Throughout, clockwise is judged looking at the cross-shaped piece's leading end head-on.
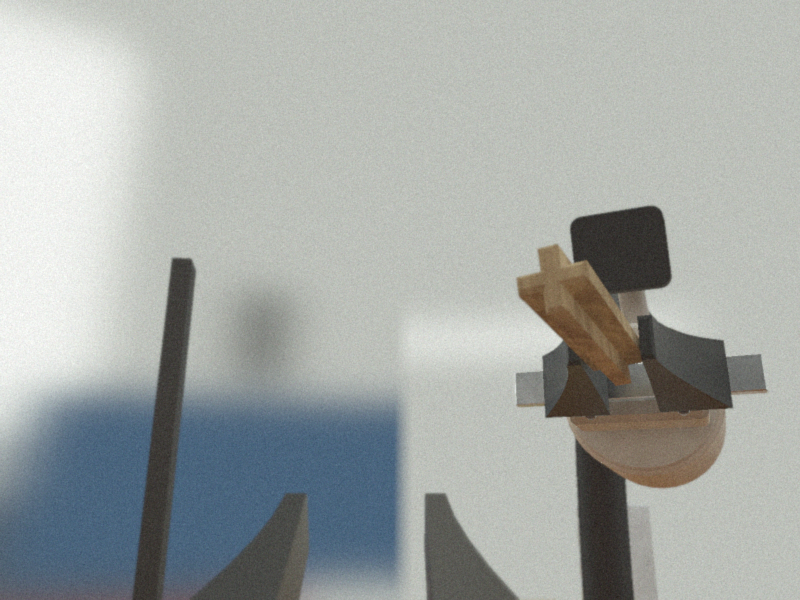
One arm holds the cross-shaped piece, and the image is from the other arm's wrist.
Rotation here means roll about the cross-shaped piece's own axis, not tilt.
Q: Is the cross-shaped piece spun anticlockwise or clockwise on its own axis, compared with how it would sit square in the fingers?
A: Anticlockwise

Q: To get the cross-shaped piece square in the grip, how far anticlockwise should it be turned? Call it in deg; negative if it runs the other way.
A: -5
